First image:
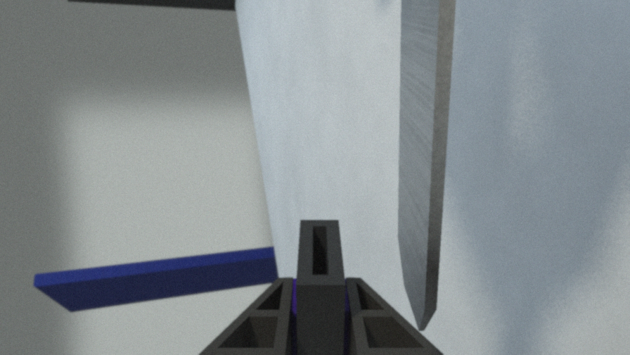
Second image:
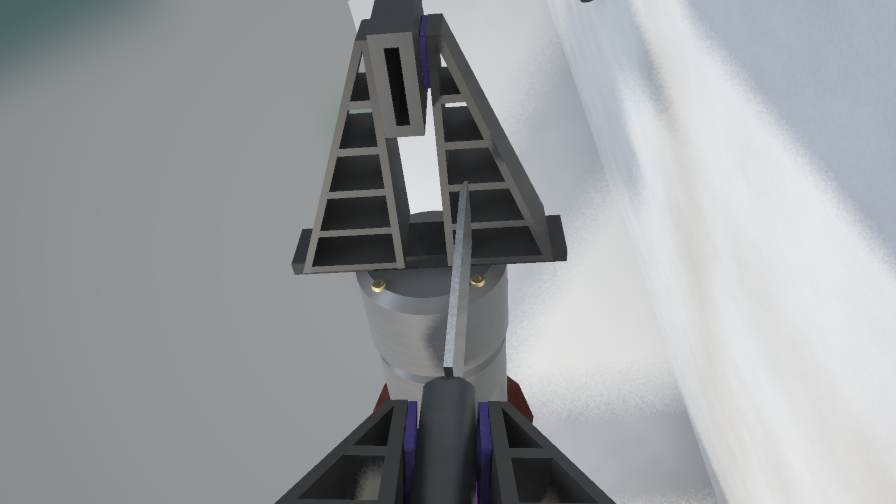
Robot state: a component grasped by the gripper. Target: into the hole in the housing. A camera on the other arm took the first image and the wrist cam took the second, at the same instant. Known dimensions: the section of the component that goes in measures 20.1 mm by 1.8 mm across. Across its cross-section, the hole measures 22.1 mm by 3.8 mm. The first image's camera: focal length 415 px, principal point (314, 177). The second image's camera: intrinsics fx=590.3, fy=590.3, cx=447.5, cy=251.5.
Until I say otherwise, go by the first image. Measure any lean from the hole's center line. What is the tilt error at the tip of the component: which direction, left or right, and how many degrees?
Right, 4°
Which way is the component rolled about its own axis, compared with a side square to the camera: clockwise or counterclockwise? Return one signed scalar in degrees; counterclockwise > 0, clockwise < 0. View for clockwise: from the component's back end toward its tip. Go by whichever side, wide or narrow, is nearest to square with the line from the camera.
14
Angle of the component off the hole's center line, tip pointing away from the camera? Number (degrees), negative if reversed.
1
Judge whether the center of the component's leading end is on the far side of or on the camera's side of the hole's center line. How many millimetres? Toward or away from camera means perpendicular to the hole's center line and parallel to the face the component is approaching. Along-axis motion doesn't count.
Camera's side, 28.4 mm
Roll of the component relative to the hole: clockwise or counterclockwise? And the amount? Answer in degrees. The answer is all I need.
Counterclockwise, 1°
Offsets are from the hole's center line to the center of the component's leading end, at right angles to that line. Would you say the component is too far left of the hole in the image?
No
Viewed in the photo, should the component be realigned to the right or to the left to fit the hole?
Left
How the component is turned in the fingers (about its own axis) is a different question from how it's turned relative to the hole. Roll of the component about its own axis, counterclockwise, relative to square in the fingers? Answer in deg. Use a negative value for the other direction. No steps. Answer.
6
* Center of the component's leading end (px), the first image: (413, 306)
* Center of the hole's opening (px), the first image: (320, 248)
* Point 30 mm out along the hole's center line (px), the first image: (320, 132)
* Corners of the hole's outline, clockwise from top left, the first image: (312, 225), (326, 225), (328, 275), (312, 275)
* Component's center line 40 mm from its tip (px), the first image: (421, 74)
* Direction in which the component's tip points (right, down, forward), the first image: [0.07, 0.92, 0.40]
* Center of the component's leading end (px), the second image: (467, 197)
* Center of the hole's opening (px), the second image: (397, 88)
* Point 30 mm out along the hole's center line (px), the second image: (388, 159)
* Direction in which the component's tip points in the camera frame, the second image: [0.07, -0.71, 0.70]
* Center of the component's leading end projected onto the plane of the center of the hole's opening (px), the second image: (467, 180)
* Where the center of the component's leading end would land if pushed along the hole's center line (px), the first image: (409, 340)
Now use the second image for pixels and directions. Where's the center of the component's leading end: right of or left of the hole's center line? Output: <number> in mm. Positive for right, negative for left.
19.9
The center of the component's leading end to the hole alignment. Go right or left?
Left
